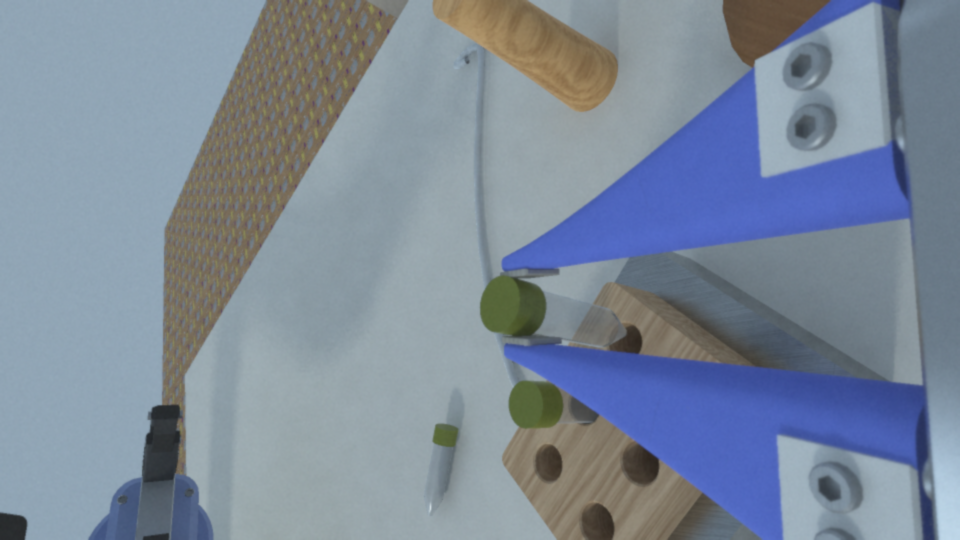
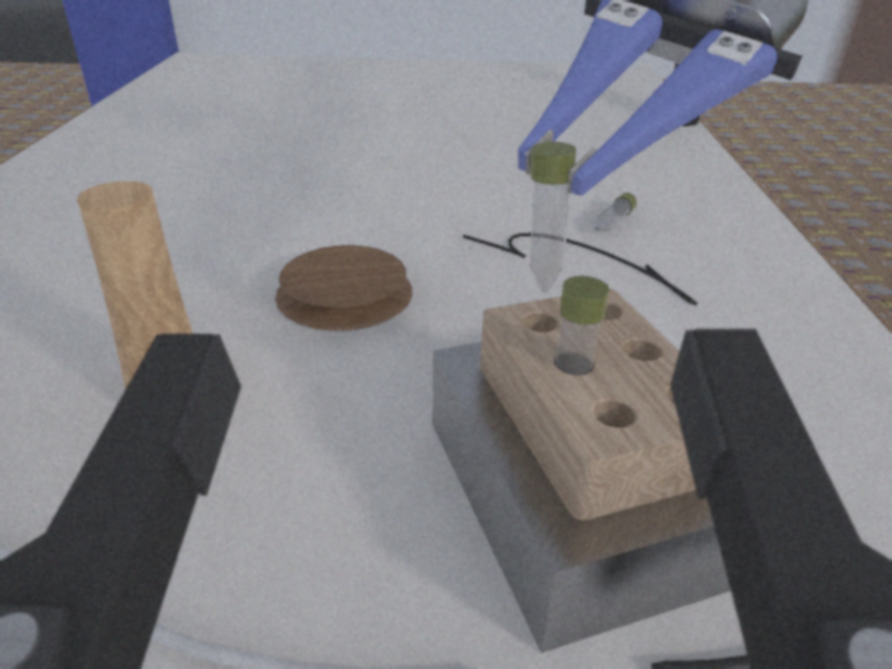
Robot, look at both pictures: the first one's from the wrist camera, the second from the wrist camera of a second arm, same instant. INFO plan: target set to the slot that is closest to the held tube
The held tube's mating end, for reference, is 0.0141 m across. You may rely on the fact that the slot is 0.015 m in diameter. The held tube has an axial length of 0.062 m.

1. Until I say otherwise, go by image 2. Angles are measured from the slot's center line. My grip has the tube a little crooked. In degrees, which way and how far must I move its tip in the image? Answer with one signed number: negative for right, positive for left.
3°
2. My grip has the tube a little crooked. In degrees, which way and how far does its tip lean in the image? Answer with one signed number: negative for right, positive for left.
-3°
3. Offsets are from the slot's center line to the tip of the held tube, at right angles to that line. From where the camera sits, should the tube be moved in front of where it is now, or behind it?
in front
